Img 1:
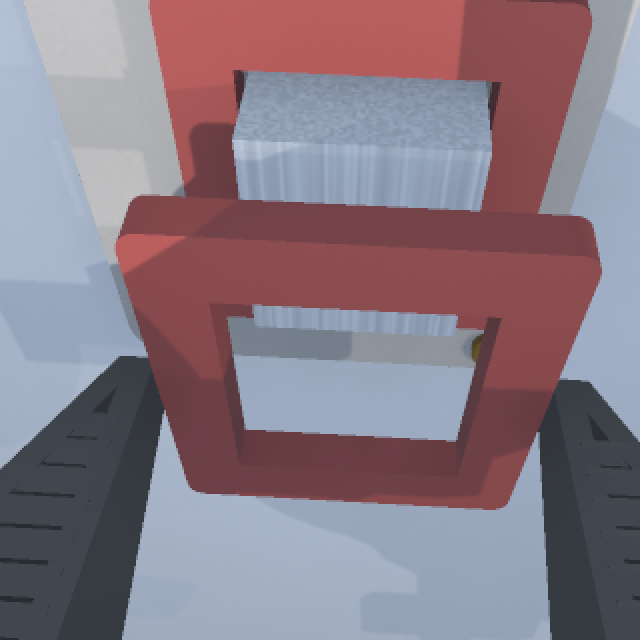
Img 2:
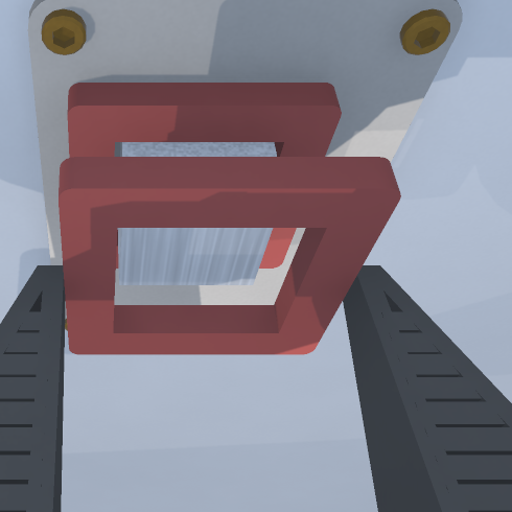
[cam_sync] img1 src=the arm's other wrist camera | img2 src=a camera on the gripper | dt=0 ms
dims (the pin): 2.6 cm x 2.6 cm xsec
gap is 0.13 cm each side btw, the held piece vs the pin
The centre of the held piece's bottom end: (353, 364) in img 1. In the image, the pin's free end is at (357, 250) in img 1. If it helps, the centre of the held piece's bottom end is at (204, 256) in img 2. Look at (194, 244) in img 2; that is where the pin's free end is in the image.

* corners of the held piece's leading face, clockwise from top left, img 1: (123, 191), (600, 214), (502, 475), (197, 458)
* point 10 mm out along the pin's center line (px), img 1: (353, 313)
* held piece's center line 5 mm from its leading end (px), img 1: (351, 396)
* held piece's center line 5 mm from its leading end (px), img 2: (207, 282)
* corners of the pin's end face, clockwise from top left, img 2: (123, 194), (284, 194), (252, 285), (119, 285)
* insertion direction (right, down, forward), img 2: [0.00, -0.84, 0.54]
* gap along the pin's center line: 9 mm
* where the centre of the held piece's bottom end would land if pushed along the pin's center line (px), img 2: (199, 211)
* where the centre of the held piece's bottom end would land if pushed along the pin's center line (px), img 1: (357, 307)
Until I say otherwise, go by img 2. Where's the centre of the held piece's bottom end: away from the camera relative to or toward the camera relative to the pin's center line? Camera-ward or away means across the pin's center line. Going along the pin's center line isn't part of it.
toward
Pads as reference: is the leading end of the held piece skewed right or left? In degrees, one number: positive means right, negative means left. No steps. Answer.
0
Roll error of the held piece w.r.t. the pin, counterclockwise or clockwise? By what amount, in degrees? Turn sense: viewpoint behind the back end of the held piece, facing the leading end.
0°
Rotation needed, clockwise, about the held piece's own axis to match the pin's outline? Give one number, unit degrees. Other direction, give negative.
0
